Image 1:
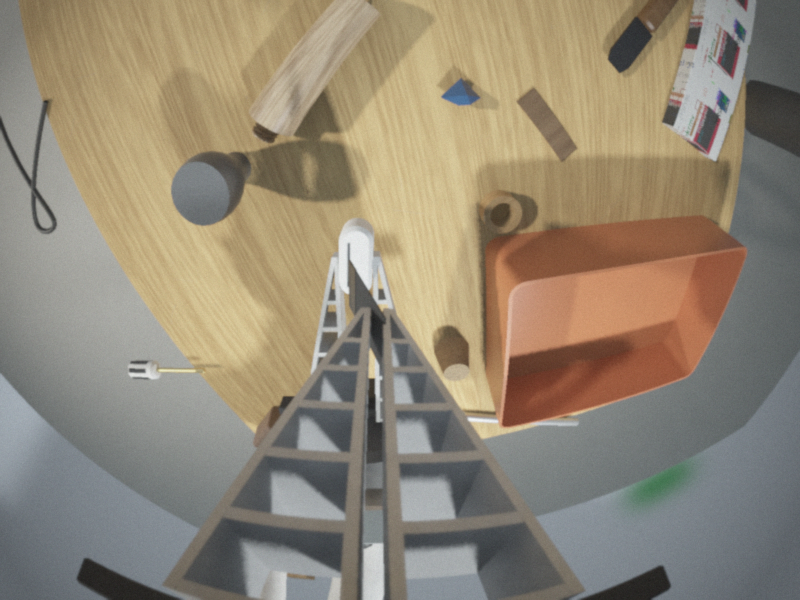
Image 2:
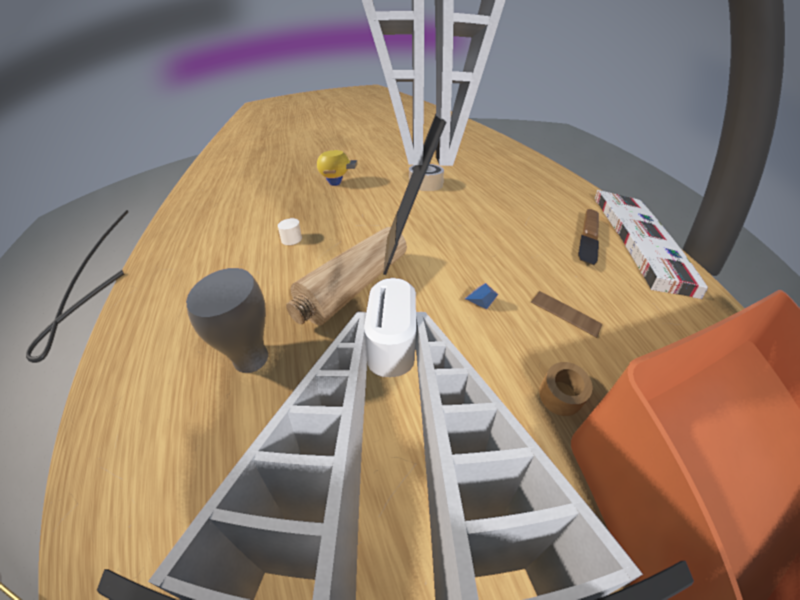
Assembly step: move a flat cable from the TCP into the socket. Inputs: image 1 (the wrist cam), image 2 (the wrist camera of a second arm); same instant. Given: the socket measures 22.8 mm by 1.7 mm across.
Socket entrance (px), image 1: (348, 265)
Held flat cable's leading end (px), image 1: (349, 283)
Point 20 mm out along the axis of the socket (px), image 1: (344, 284)
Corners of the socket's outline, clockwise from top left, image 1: (346, 242), (350, 242), (350, 287), (346, 287)
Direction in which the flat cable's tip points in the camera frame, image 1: [-0.36, -0.52, 0.78]
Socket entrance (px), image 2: (381, 305)
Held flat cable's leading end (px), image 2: (386, 254)
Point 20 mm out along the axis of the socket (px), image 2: (379, 249)
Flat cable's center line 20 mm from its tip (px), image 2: (409, 194)
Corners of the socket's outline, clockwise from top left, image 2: (381, 286), (385, 286), (381, 327), (376, 327)
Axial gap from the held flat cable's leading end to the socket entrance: 18.5 mm
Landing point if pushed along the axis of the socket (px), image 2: (387, 305)
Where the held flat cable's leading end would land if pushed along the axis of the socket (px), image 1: (353, 266)
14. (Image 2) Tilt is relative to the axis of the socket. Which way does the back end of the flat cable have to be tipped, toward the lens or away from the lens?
Away from the lens
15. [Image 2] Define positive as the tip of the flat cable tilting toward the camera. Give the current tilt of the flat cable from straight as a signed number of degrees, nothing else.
-4.4
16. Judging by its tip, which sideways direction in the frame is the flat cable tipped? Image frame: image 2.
Left
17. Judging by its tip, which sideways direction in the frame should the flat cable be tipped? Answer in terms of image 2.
Right
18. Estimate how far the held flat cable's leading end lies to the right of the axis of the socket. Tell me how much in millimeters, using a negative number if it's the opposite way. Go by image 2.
2.1
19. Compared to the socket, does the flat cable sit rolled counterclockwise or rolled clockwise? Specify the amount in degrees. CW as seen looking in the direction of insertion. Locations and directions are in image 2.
0.8 degrees counterclockwise
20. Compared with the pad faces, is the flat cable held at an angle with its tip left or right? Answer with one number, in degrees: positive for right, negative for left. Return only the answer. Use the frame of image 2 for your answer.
-19.5
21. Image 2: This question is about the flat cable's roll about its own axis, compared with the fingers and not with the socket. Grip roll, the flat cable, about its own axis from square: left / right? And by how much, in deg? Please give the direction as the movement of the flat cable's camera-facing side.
0.5 degrees left
